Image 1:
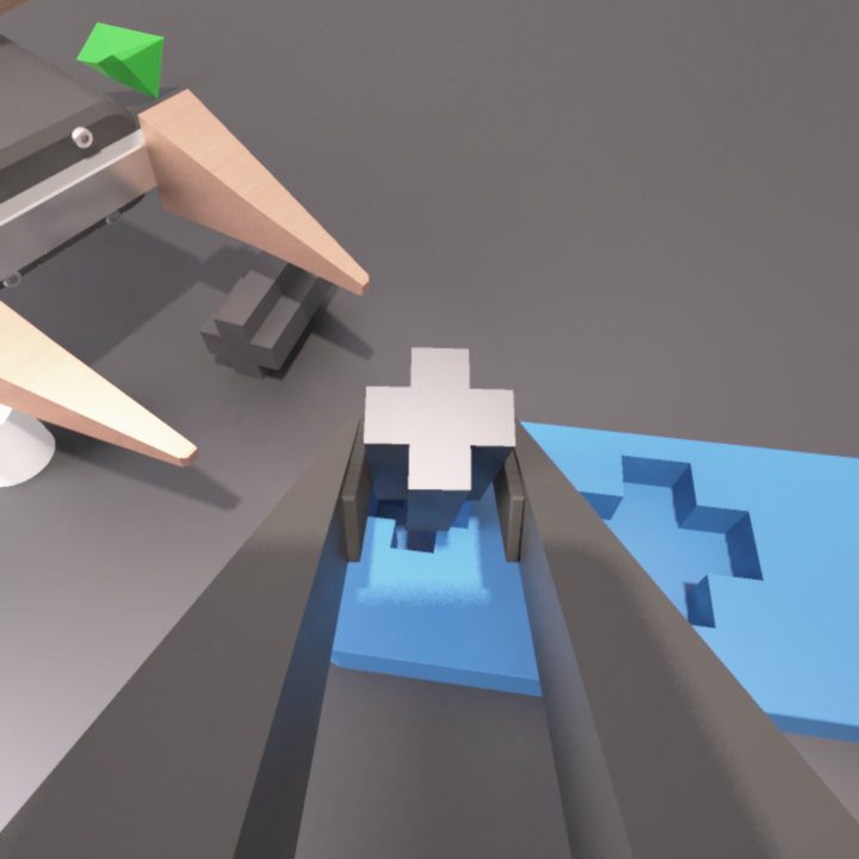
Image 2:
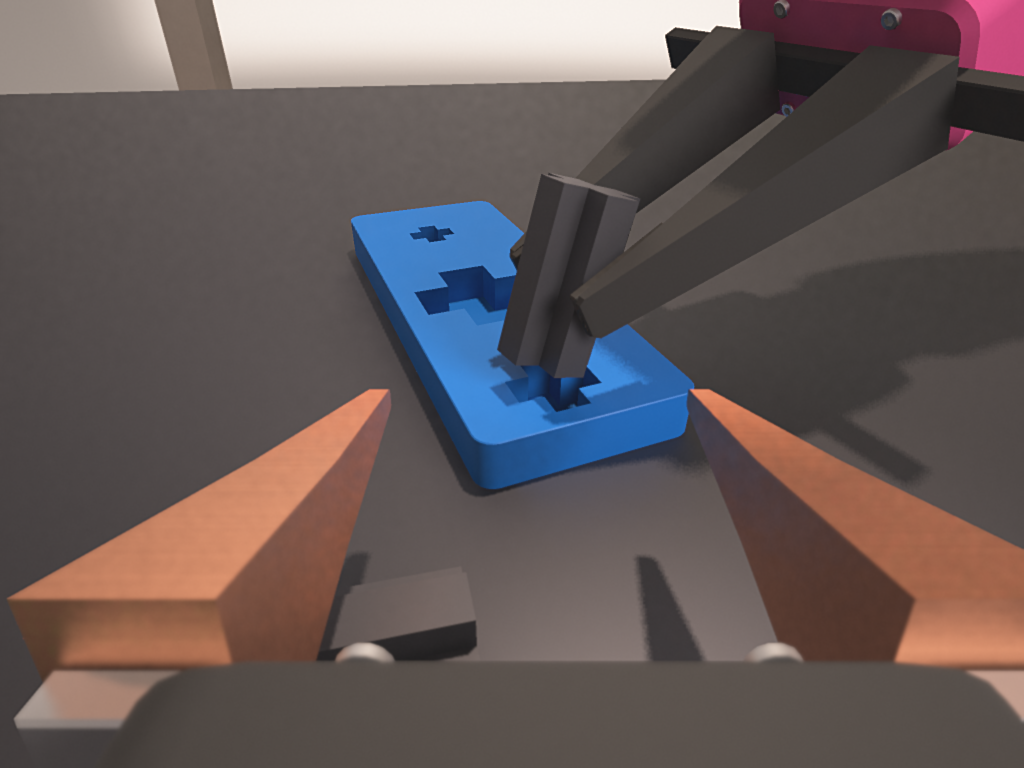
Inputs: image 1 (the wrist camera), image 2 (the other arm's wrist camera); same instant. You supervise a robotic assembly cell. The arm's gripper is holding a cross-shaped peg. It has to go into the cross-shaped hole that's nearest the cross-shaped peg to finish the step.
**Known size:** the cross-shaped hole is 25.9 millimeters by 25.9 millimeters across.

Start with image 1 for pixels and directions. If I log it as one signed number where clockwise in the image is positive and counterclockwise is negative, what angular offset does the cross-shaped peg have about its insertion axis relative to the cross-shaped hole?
-7.8°
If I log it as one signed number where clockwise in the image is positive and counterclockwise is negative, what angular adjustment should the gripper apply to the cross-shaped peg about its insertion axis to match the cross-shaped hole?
7.8°
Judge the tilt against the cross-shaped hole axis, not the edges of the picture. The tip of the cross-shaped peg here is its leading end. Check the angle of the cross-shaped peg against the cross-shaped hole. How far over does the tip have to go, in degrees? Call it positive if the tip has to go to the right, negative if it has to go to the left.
+2.3°
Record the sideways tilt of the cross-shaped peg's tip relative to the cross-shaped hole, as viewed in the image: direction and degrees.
Left, 2.3°
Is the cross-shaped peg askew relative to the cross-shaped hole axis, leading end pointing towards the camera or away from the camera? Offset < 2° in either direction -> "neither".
Away
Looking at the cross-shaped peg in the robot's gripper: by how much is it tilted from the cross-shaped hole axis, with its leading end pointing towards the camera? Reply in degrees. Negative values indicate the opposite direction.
-17.4
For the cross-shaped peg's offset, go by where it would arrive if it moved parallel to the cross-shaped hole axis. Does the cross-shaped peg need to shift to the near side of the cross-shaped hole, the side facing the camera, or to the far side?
near
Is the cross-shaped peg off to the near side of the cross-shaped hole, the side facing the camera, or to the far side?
far
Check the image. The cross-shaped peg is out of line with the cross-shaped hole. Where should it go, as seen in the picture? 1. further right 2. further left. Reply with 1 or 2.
2
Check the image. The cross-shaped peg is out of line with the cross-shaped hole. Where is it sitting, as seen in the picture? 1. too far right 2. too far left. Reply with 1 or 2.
1
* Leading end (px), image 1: (428, 479)
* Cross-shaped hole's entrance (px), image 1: (419, 503)
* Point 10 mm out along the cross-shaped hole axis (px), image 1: (419, 484)
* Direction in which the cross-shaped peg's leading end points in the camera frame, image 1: [-0.05, 0.32, 0.95]
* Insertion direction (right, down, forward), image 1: [0.00, 0.59, 0.81]
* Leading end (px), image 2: (543, 357)
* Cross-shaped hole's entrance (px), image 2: (553, 382)
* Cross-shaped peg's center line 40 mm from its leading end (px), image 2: (583, 216)
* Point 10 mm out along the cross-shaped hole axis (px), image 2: (555, 353)
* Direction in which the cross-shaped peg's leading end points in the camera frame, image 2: [-0.24, 0.89, 0.39]
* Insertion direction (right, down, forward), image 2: [-0.01, 0.82, 0.58]
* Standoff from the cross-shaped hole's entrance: 8 mm
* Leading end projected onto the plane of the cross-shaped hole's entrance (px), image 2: (542, 380)
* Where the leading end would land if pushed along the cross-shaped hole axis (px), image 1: (428, 495)
